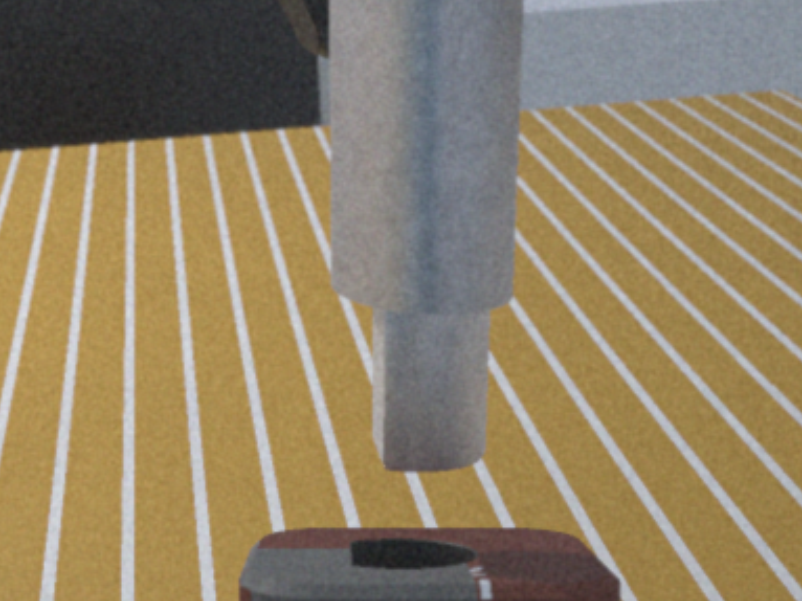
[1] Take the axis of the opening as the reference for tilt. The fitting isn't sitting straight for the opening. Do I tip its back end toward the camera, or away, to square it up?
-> Away

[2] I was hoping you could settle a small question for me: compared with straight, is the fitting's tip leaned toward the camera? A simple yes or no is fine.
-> No

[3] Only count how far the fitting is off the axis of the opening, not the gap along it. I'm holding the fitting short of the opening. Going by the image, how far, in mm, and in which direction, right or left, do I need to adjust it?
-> 1.4 mm, left
